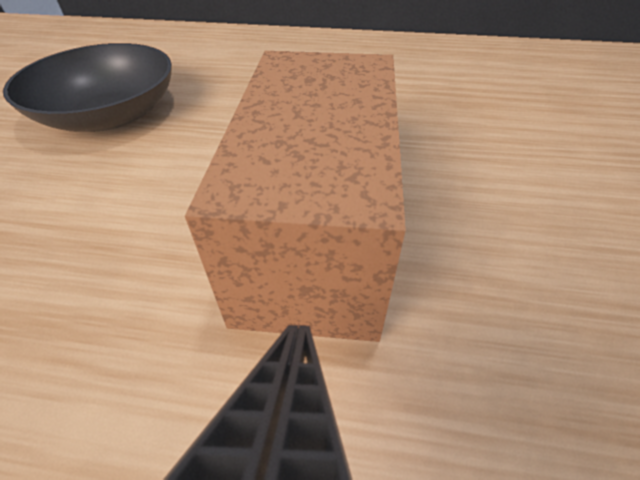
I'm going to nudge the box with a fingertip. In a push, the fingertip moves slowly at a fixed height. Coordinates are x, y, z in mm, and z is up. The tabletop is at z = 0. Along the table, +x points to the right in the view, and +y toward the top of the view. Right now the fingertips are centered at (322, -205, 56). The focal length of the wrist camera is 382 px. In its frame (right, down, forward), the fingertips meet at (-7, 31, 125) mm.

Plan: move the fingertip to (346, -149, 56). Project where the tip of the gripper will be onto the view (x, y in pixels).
(360, 215)

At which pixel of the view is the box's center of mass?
(316, 181)

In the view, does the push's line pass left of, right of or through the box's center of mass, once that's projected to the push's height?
Right of it

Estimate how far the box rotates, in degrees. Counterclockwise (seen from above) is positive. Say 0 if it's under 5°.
11
